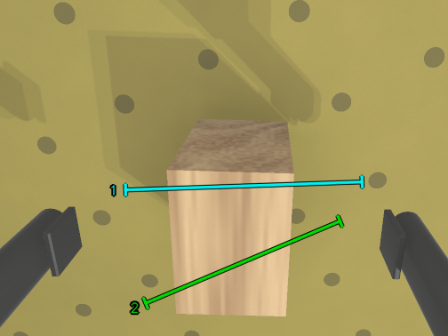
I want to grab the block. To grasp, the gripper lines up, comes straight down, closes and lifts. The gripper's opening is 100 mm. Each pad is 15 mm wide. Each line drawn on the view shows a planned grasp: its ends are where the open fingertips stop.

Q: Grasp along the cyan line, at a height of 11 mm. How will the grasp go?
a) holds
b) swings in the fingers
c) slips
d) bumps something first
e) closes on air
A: a
